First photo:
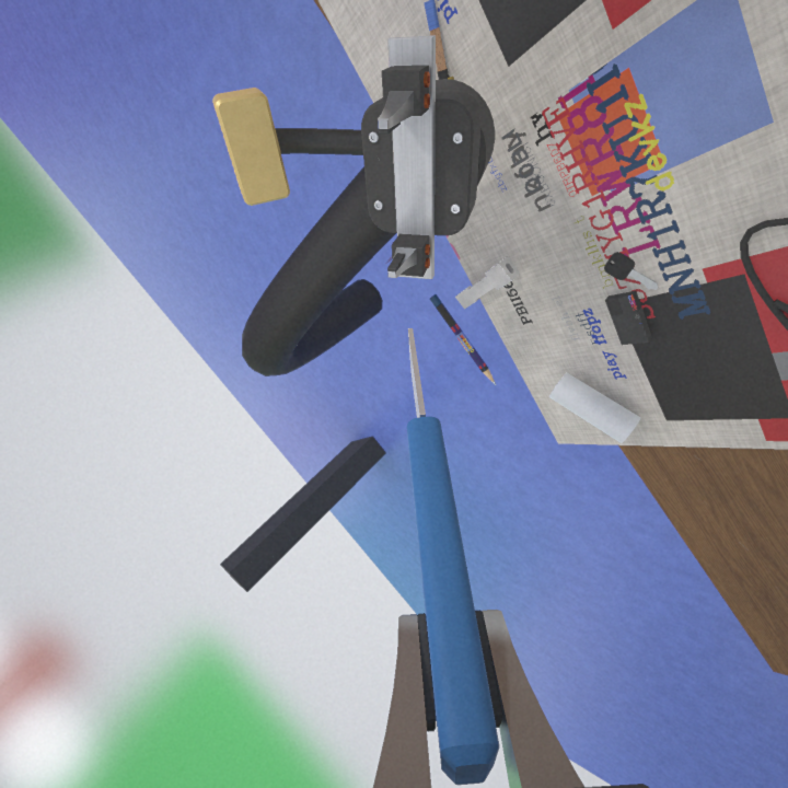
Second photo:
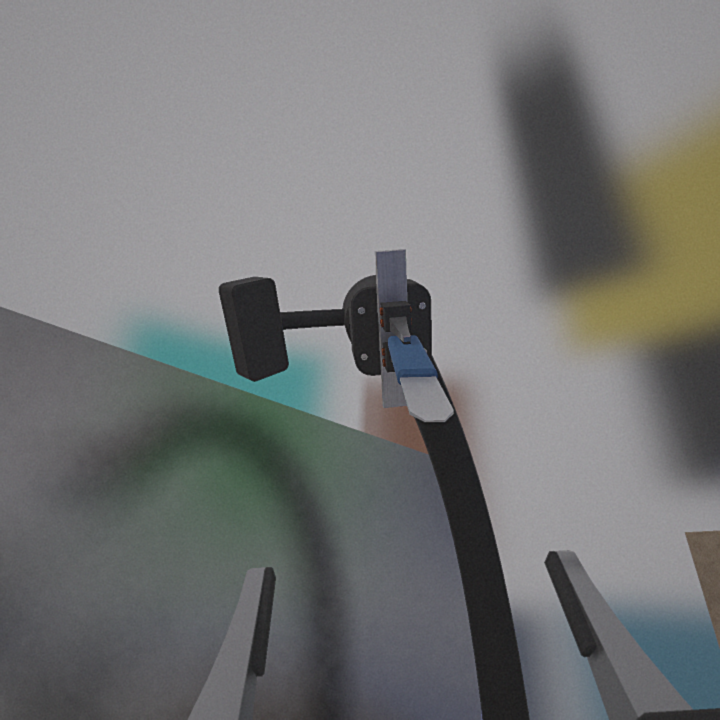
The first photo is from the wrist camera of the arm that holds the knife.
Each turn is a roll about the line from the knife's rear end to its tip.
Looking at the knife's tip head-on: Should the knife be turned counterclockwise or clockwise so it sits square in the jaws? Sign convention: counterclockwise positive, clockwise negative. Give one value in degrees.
3
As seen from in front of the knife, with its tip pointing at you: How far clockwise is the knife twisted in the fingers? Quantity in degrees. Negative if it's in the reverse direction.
3
